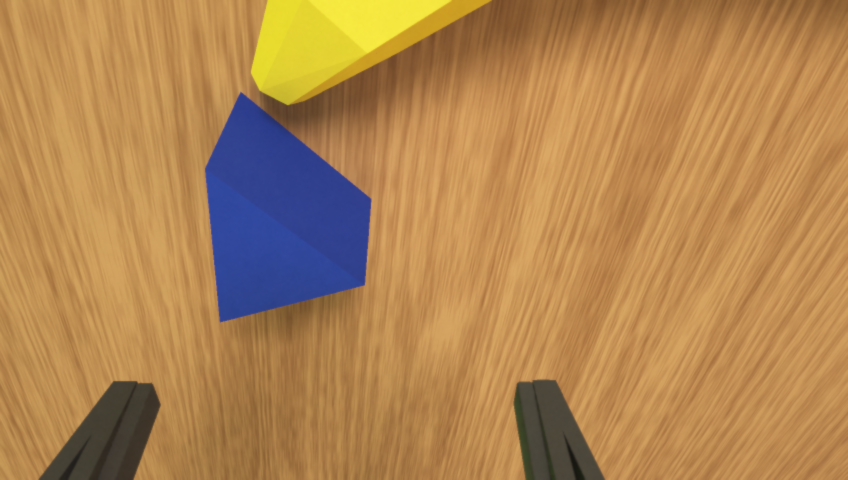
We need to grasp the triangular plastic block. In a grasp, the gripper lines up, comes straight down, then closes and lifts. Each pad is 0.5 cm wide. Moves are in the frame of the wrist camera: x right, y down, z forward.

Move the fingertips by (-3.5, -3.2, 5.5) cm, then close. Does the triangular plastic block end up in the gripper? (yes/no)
no

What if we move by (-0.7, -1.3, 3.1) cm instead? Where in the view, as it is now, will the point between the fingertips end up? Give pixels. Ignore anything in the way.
(321, 289)

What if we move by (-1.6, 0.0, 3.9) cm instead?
(287, 348)

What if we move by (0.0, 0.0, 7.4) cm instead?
(375, 325)

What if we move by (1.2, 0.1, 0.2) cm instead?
(419, 394)

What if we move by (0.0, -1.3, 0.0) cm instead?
(337, 306)

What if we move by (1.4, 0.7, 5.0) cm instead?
(427, 369)
